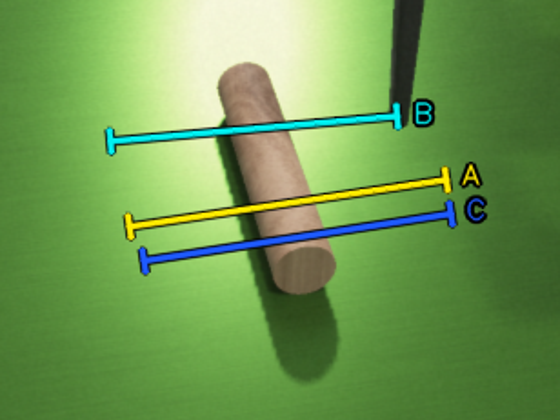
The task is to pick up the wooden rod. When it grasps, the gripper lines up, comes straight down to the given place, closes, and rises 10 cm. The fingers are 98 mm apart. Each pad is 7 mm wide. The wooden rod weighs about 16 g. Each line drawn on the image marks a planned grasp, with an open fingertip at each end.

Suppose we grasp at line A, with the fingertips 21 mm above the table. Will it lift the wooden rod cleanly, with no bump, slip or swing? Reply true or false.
false
